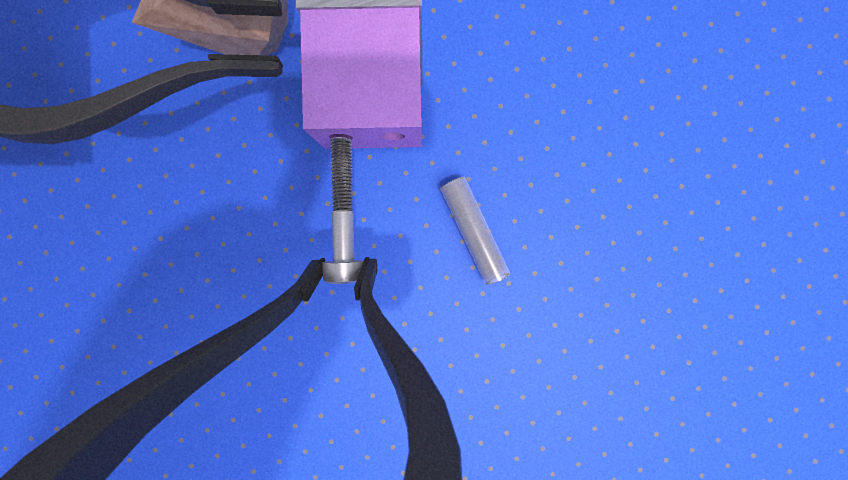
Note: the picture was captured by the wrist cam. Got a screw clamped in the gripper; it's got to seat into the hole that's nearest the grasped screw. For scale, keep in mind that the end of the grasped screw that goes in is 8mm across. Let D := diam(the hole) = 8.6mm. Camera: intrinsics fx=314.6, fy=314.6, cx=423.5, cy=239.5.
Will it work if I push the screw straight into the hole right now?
Yes. It's lined up and straight, so slide it straight in.
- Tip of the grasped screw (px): (341, 139)
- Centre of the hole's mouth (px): (340, 137)
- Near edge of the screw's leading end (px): (340, 136)
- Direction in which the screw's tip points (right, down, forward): [-0.02, -1.00, -0.01]
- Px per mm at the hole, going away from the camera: 0.8
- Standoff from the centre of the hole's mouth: 0.8 mm
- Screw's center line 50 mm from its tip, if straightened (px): (344, 274)
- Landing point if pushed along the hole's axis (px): (340, 137)
